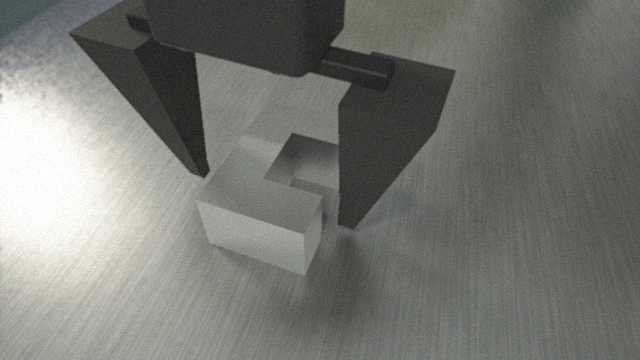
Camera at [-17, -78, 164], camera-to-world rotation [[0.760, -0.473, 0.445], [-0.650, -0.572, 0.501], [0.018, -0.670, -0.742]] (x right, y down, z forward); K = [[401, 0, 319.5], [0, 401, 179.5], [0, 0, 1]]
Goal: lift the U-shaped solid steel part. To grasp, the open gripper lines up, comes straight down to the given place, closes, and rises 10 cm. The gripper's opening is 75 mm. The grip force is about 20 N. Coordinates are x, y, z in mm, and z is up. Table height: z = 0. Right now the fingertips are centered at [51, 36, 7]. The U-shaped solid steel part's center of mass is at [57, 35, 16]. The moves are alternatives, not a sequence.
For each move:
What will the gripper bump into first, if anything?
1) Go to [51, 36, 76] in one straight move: Nothing
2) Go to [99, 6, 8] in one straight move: The U-shaped solid steel part
